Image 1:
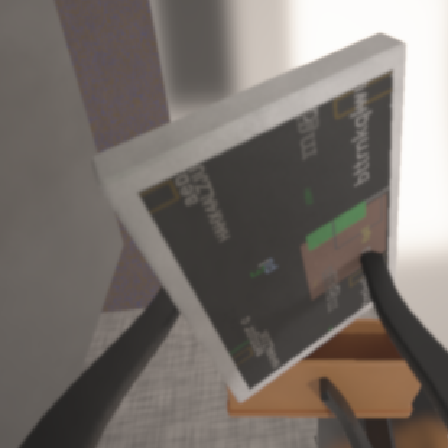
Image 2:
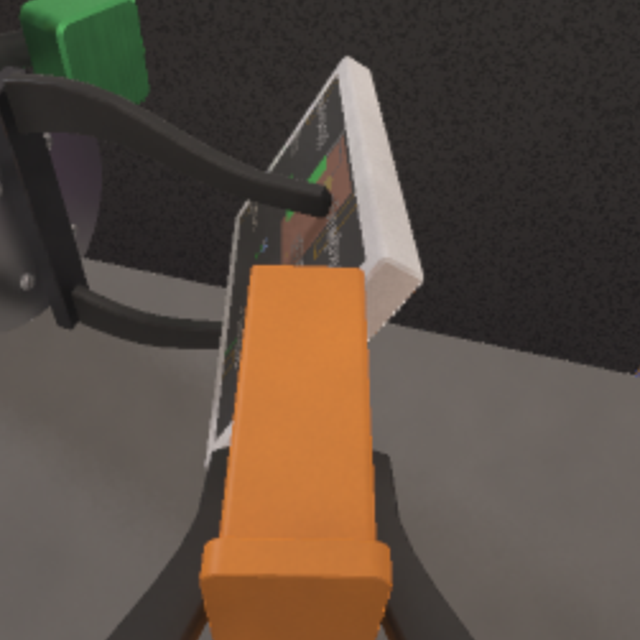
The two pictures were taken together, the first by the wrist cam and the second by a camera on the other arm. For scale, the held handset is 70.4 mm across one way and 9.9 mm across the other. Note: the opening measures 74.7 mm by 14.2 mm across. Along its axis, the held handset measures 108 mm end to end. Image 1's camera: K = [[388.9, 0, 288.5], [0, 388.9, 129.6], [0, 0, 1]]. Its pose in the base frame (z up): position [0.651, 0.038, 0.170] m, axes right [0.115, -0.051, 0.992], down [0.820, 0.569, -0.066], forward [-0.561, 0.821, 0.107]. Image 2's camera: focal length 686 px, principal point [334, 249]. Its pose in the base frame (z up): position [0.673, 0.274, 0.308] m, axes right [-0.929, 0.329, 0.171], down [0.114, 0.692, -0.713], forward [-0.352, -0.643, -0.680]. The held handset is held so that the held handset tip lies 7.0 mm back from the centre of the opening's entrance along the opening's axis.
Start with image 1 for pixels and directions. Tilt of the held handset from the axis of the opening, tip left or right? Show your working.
Tip at [317, 331]
50 mm back along its center line: [300, 254]
If it were straight, that would be at [328, 247]
The difference has a component of 25.8 px left
At about 3.37 px/mm, that's 25.8 / 3.37 = 7.7 mm
Its rear end leans asin(7.7 / 50) = 9° that way, so its tip points right
Answer: right
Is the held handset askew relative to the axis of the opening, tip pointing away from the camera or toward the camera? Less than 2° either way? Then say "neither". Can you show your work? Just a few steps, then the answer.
Tip at [317, 331]
50 mm back along its center line: [300, 254]
If it were straight, that would be at [328, 247]
The difference has a component of 10.8 px toward the camera
At about 2.79 px/mm, that's 10.8 / 2.79 = 3.9 mm
Its rear end leans asin(3.9 / 50) = 4° that way, so its tip points away from the camera
Answer: away
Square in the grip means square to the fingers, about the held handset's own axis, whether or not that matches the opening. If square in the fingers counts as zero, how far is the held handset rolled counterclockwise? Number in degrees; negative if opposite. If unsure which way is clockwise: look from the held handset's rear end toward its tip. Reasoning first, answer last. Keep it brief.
Across its tip, its midline runs from [235, 389] to [387, 281]
Square in the fingers, that would run from [227, 337] to [410, 324]
So it's rolled about 31° counterclockwise
Answer: +31
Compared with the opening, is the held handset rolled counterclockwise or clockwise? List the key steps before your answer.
Across its tip, its midline runs from [235, 389] to [387, 281]
Matched to the opening, that would run from [227, 338] to [410, 324]
So it's rolled about 31° counterclockwise
Answer: counterclockwise
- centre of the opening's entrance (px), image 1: [326, 340]
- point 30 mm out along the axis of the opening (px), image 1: [333, 297]
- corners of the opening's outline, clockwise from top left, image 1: [231, 321], [416, 322], [427, 360], [227, 359]
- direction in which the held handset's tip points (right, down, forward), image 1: [0.14, 0.77, 0.62]
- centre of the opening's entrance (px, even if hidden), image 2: [303, 404]
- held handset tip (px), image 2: [303, 386]
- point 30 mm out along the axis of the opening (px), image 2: [307, 290]
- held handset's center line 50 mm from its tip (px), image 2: [300, 247]
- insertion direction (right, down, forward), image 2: [0.00, 0.70, -0.71]
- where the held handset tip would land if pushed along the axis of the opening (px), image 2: [302, 415]
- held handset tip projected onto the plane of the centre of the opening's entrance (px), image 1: [315, 340]
